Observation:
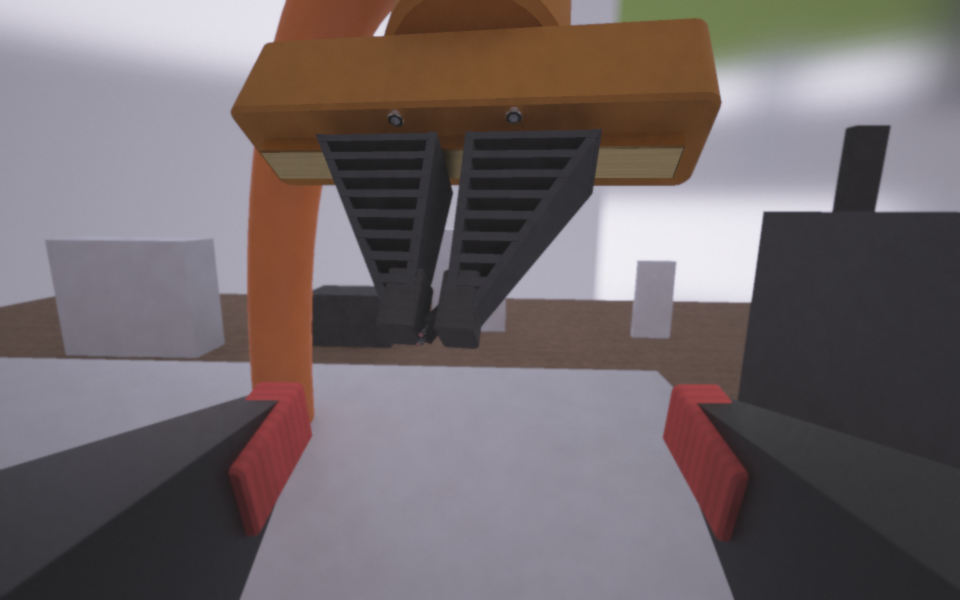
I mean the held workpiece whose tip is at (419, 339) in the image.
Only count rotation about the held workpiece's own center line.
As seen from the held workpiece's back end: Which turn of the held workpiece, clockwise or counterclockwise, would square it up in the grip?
clockwise
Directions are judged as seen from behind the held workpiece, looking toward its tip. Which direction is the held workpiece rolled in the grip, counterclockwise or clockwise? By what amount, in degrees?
counterclockwise, 18°
